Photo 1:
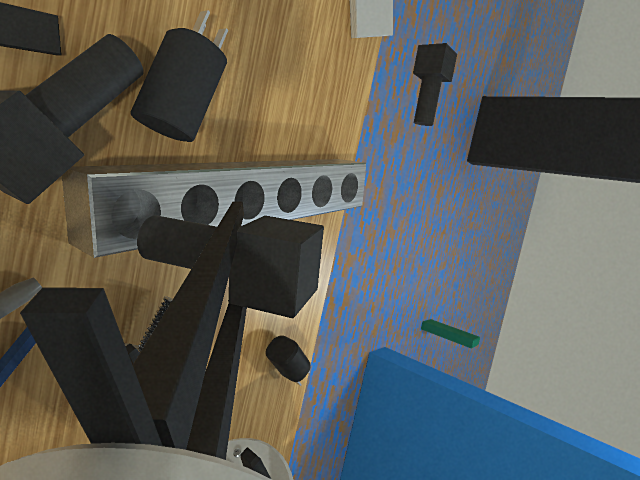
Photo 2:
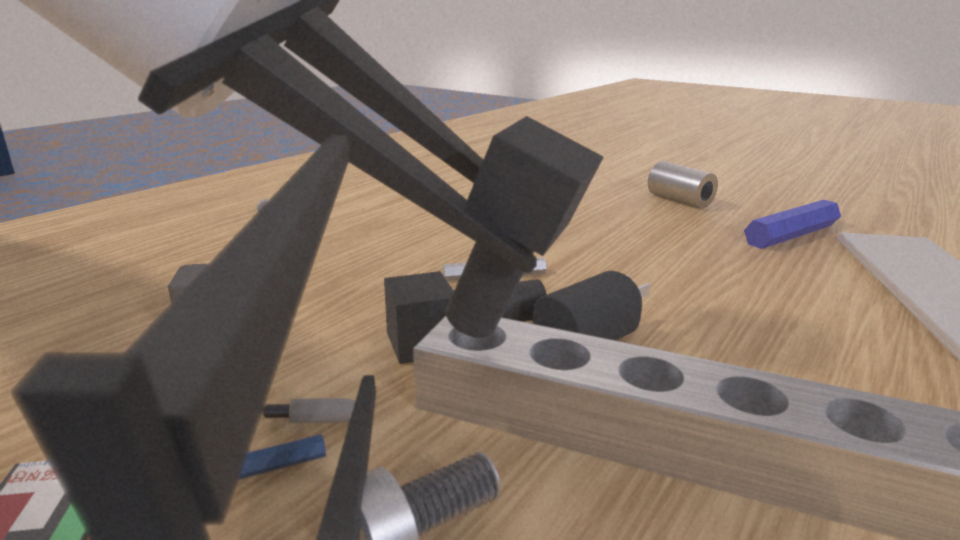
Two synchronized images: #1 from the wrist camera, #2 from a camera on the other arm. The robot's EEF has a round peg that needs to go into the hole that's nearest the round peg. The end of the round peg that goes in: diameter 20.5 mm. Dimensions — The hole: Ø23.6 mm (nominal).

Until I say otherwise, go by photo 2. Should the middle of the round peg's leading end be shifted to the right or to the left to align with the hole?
Right

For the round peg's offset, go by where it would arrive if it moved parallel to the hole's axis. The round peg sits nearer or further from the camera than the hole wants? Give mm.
Nearer, 8 mm.

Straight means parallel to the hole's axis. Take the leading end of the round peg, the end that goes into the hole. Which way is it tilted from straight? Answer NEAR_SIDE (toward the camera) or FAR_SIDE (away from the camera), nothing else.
FAR_SIDE

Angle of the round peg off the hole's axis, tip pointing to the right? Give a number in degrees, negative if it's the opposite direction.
-20
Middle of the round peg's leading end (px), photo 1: (153, 237)
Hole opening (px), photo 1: (137, 214)
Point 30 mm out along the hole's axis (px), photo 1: (172, 227)
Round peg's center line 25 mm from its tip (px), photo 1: (200, 247)
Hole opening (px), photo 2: (477, 335)
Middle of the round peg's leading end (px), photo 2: (470, 319)
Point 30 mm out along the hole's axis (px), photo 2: (478, 267)
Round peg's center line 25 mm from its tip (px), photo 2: (494, 268)
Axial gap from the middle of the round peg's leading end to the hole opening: 12 mm
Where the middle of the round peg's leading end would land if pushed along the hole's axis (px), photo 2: (470, 346)
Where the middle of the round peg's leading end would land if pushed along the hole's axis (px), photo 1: (139, 231)
